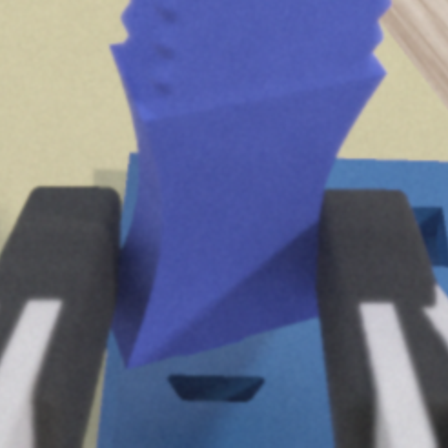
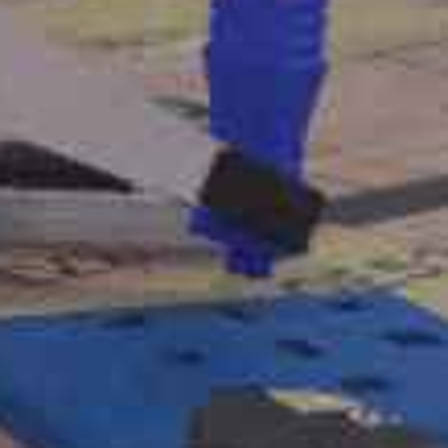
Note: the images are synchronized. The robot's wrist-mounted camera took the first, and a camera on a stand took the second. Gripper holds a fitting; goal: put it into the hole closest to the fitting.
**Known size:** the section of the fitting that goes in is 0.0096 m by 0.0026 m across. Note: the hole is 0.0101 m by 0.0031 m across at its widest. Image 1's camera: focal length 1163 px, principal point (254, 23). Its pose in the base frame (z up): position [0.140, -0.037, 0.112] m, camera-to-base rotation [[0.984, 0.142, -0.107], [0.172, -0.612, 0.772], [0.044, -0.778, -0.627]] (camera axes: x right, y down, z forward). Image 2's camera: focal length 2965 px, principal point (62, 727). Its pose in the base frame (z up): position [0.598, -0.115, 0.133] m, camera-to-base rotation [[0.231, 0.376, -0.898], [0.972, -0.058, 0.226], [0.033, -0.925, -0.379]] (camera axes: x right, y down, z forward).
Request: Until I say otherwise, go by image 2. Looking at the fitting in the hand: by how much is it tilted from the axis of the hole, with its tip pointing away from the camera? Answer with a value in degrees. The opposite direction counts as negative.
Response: 3
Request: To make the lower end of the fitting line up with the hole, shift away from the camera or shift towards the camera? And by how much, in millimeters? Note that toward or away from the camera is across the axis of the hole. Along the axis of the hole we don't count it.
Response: towards, 1.3 mm
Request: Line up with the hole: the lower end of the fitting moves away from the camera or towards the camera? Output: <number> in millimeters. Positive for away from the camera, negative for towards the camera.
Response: -1.3
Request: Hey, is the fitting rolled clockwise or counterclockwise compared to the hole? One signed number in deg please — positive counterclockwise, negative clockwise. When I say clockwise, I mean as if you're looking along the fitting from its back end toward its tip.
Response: 22
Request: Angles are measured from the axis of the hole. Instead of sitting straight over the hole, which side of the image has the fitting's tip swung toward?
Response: Left
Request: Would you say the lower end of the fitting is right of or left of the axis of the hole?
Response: right
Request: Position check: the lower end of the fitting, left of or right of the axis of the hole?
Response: right
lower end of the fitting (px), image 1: (209, 339)
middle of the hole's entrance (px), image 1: (215, 388)
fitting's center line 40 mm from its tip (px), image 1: (253, 28)
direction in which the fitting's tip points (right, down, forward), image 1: [-0.11, 0.78, 0.62]
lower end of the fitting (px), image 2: (245, 274)
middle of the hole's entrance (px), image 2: (238, 314)
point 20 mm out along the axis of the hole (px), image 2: (245, 196)
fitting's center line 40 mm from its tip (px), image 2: (266, 35)
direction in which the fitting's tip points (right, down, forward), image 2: [-0.06, 0.90, 0.43]
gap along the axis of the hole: 6.6 mm
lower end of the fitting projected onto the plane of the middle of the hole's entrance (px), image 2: (243, 313)
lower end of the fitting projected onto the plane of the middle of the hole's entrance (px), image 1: (208, 377)
